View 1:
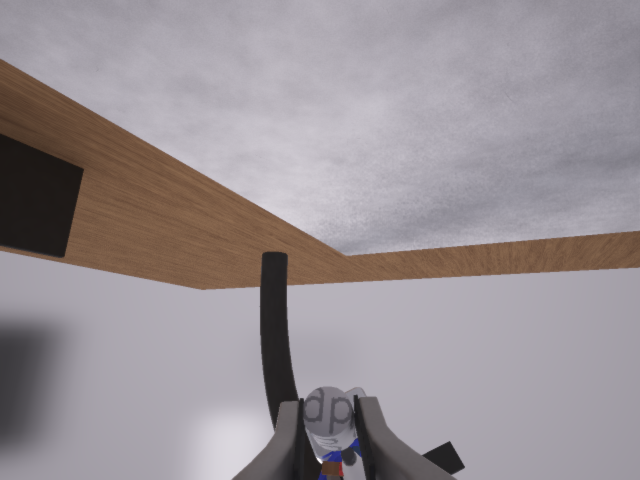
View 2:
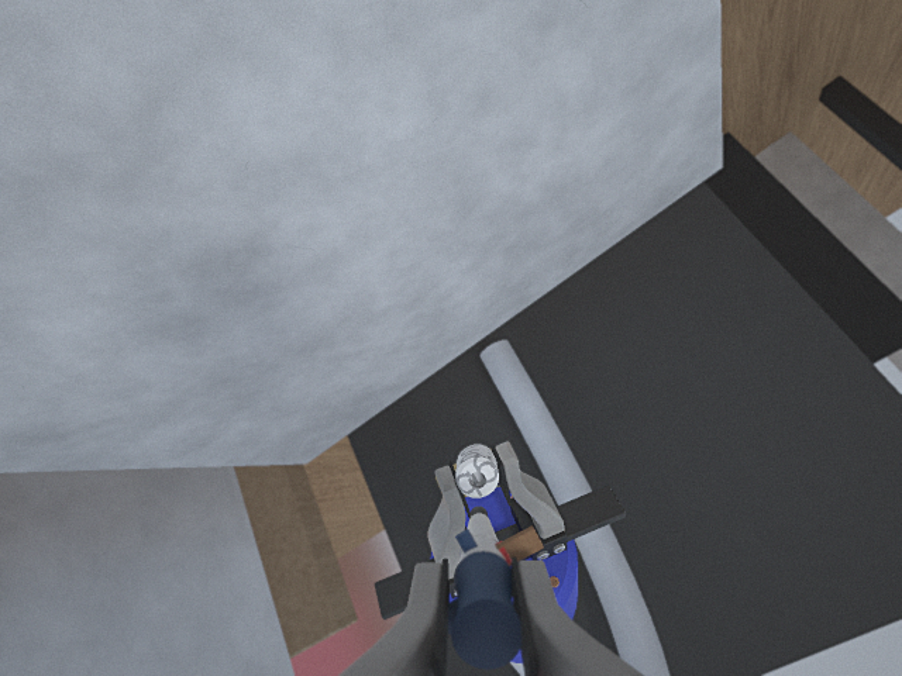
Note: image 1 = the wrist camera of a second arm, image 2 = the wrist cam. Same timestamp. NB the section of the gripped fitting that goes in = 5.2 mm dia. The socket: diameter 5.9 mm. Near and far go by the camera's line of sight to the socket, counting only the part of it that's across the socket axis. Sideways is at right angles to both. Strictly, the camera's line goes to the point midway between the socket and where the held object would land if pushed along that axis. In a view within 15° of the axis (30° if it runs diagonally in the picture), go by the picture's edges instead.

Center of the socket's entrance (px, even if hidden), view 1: (336, 429)
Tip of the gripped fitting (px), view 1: (347, 453)
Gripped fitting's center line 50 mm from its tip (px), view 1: (358, 478)
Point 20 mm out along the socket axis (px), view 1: (343, 445)
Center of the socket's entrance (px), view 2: (477, 480)
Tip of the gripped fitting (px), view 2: (478, 514)
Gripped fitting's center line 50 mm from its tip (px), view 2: (485, 612)
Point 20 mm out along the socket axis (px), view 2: (478, 502)
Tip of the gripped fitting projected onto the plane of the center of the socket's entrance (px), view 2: (477, 485)
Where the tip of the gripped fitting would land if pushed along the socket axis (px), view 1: (337, 435)

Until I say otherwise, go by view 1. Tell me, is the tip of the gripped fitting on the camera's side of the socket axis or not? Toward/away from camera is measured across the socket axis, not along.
Yes

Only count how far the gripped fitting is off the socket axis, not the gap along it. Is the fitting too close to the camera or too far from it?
Too close

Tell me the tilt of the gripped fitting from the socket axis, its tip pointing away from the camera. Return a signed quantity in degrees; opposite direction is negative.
-1

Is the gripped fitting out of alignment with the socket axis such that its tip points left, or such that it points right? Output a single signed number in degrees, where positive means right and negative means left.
1
